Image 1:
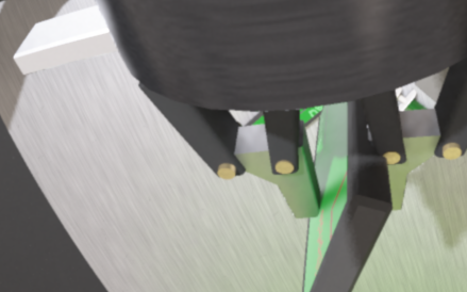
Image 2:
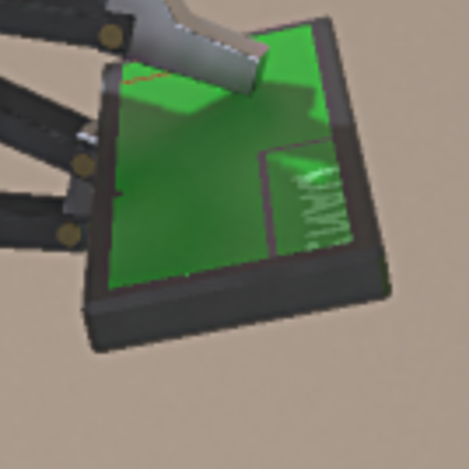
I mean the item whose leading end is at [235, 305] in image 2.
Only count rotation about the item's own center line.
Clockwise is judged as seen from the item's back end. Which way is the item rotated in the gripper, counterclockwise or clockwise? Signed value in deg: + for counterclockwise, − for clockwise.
-24
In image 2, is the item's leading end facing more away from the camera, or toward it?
toward
